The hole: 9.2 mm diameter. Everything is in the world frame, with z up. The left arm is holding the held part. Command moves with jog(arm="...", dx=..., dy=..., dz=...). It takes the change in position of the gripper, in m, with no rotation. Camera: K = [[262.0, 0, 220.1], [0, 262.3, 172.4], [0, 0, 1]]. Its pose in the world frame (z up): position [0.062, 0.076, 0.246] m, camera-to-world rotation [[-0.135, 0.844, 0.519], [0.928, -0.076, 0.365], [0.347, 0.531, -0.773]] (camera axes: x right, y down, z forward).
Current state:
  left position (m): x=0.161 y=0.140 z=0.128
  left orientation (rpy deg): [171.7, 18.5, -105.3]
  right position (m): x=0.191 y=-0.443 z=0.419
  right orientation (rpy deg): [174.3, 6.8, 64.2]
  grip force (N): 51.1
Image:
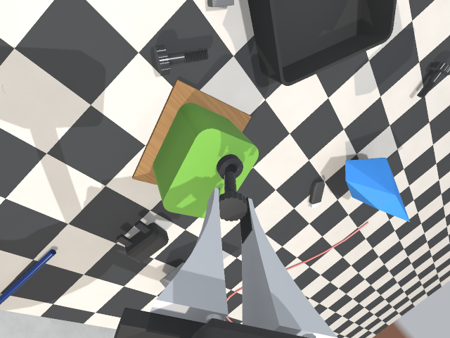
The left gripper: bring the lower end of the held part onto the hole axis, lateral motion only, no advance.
jog(arm="left", dx=-0.004, dy=0.001, dz=0.000)
